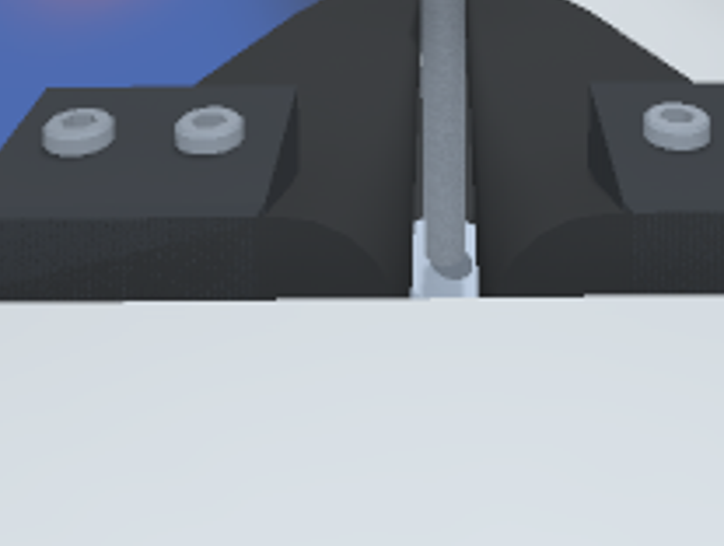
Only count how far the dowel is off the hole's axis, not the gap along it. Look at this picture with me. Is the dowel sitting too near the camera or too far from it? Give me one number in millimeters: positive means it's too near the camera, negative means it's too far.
+1.2 mm
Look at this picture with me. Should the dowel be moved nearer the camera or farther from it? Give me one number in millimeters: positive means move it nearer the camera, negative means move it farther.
-1.2 mm
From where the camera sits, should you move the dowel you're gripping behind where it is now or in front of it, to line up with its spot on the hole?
Behind
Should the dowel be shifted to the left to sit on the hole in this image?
No
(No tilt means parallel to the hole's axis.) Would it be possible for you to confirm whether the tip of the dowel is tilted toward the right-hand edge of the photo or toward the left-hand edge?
It is tilted toward the right-hand edge.
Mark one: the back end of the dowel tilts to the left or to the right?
left
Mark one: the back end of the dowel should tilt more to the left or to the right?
right
